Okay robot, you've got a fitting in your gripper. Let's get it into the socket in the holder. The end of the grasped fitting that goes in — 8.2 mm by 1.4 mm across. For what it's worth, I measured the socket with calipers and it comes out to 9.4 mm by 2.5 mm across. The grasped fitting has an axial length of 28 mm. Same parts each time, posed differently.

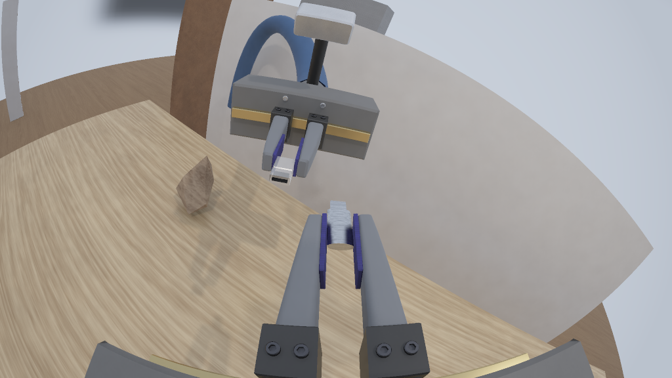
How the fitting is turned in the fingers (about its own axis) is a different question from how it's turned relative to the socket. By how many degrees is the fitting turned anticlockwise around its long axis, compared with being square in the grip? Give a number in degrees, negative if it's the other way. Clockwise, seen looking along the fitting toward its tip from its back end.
-10.3
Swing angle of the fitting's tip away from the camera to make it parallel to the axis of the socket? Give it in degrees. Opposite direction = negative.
8.1
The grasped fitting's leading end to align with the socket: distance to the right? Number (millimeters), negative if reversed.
-33.8

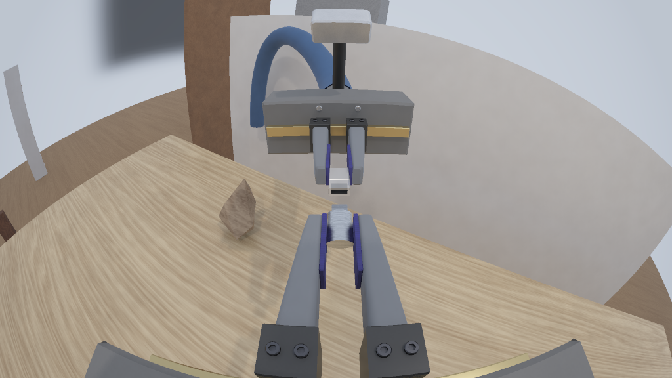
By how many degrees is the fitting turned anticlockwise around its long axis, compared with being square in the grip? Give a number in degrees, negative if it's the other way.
0.0
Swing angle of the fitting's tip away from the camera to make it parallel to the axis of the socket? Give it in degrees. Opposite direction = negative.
0.0
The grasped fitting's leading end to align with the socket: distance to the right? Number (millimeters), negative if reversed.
0.0
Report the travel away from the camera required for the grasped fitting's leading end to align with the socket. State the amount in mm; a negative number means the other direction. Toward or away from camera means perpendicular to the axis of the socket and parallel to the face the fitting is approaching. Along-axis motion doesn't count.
0.0

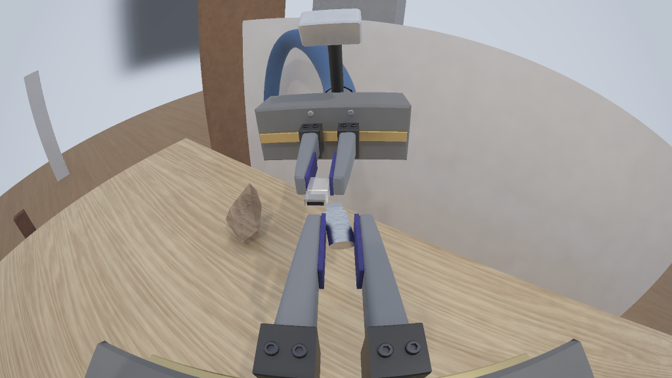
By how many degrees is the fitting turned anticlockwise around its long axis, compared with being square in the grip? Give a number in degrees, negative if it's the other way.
-3.2
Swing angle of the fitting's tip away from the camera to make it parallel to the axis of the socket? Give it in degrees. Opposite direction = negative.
2.1
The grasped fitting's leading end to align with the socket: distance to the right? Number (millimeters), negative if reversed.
-9.6
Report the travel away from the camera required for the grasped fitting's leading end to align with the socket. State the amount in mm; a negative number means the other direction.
4.0

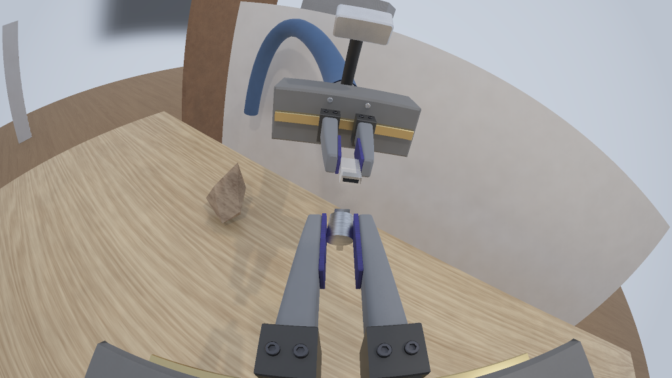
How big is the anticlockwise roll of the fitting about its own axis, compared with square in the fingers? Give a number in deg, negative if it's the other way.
-0.4
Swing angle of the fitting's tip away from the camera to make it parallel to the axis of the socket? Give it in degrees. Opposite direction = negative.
-11.0
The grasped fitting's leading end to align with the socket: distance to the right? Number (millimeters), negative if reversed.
5.6
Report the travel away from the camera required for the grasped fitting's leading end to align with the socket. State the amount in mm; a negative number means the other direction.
-6.4

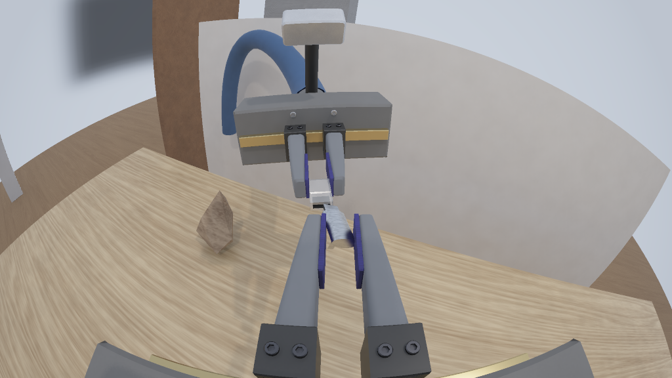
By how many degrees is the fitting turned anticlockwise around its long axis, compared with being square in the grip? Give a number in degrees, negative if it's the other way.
-22.2
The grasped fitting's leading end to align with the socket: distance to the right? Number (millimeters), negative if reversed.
-4.4

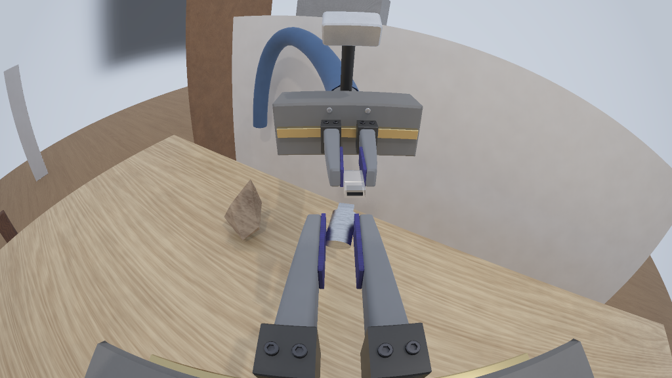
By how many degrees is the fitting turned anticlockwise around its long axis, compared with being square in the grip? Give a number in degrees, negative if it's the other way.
0.3
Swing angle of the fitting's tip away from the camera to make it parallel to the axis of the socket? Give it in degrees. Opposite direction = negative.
1.8
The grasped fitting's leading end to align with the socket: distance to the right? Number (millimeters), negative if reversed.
5.0
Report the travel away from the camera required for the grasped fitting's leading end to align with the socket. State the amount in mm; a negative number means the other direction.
3.6

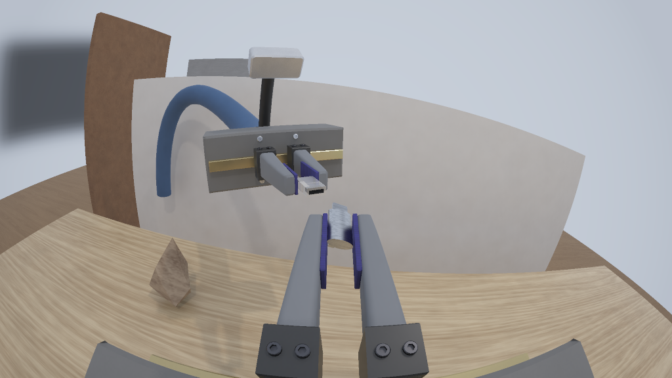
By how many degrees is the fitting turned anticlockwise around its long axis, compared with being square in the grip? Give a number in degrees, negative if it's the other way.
-22.0
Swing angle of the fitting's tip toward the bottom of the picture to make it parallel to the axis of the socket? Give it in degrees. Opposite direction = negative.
14.9
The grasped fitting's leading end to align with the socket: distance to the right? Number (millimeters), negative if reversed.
-5.4
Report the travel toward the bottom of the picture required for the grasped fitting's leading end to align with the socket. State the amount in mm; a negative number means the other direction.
-1.9

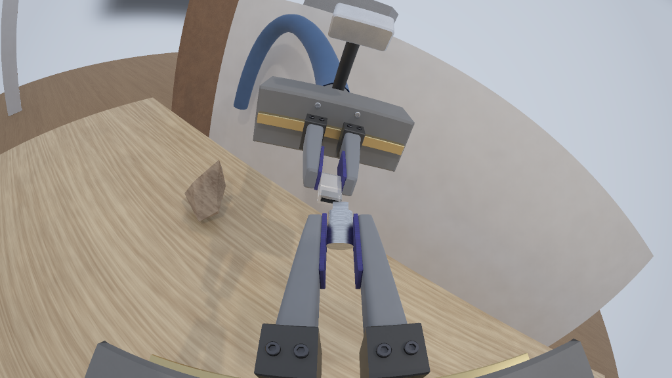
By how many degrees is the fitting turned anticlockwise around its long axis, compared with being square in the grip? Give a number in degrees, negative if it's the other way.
0.1
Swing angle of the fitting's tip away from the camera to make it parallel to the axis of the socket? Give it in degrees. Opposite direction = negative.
6.8
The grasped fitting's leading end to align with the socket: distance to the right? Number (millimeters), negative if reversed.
-5.9
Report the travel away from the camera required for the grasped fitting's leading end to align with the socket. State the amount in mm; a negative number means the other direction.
-0.8
